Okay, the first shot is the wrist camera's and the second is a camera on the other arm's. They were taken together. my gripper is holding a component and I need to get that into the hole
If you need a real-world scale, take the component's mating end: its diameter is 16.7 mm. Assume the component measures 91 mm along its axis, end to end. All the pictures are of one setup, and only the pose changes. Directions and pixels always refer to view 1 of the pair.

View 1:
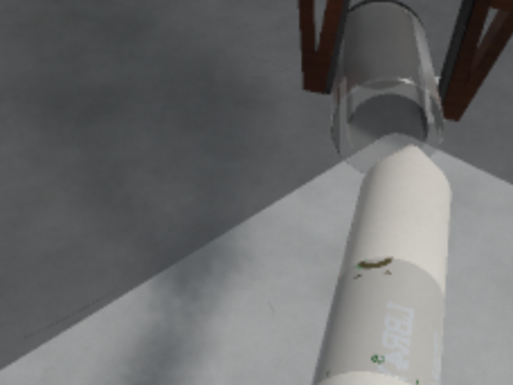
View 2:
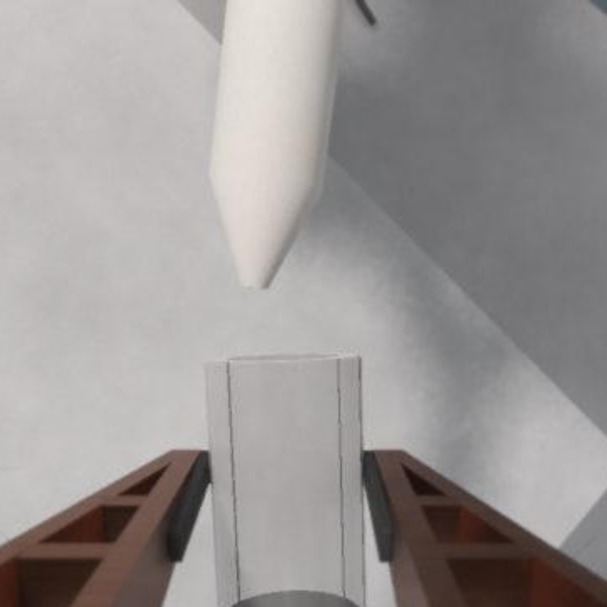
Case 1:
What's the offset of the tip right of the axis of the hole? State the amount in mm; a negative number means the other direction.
4.2
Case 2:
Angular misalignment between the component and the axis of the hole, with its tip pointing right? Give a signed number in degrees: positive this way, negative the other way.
8
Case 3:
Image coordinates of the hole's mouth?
x=387, y=130
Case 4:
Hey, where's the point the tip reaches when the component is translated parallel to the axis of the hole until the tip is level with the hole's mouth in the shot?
x=407, y=127

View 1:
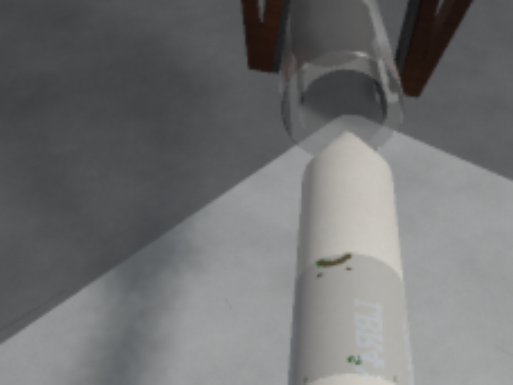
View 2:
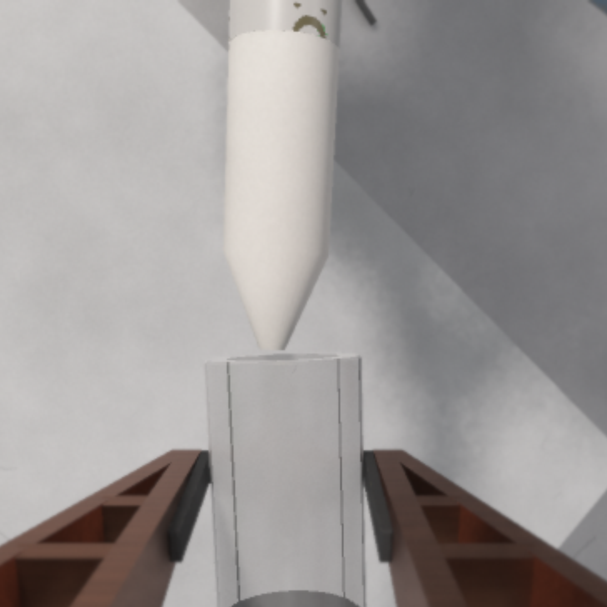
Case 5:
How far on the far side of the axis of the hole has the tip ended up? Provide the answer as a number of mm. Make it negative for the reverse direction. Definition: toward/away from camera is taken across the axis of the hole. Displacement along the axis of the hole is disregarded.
6.5
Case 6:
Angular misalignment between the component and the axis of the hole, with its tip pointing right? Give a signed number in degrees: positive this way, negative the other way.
4
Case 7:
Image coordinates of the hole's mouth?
x=343, y=110
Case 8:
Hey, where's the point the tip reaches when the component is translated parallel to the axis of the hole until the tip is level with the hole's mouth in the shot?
x=346, y=138

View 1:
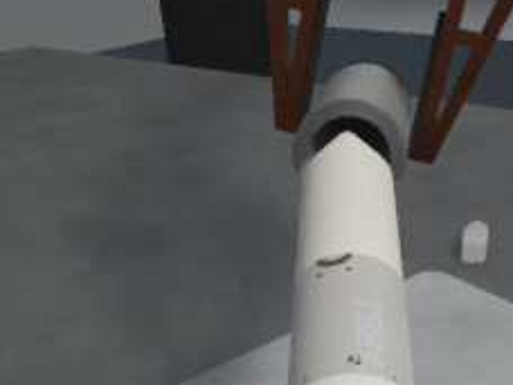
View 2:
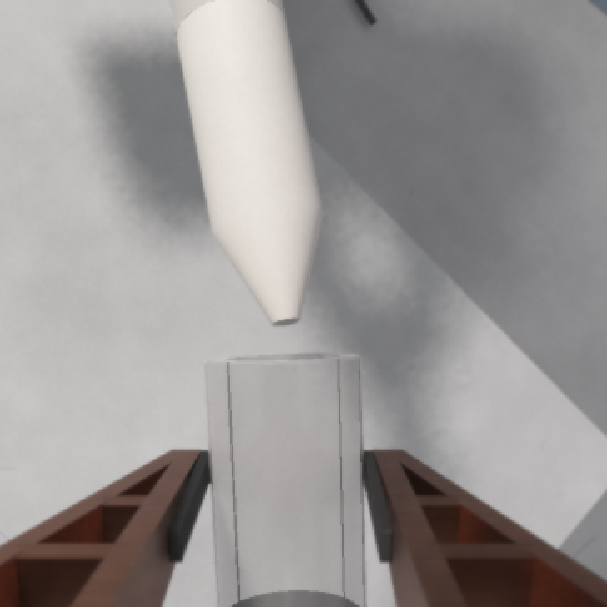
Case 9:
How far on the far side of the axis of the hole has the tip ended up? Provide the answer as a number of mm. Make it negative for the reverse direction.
-4.6
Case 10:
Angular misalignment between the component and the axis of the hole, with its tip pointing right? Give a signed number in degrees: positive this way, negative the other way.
-11
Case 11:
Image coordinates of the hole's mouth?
x=349, y=156
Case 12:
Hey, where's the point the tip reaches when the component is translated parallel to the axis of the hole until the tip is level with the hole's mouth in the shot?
x=349, y=134
